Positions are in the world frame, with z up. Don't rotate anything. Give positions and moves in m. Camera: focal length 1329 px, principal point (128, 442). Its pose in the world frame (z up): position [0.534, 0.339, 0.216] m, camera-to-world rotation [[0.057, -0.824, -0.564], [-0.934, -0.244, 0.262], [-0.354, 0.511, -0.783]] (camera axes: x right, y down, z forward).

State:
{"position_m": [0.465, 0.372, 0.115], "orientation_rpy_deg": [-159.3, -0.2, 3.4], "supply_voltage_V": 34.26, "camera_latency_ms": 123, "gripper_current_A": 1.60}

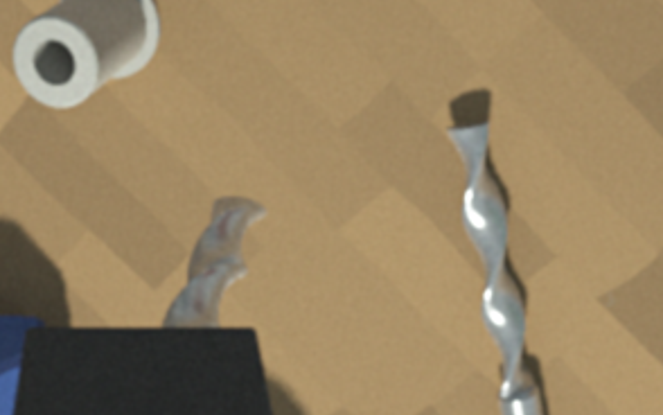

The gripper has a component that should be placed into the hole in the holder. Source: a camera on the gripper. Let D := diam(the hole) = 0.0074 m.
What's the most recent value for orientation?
[-159.3, -0.2, 3.4]

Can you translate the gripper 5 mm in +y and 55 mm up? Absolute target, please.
[0.465, 0.377, 0.170]
